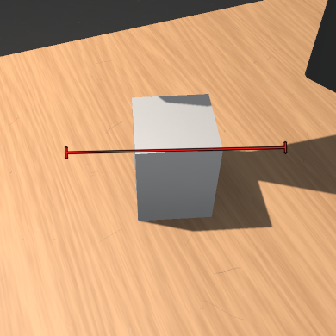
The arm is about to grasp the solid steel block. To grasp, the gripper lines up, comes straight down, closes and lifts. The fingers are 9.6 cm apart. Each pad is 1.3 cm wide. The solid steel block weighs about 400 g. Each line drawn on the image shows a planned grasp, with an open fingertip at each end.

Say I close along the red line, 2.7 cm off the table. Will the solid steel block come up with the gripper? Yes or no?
Yes
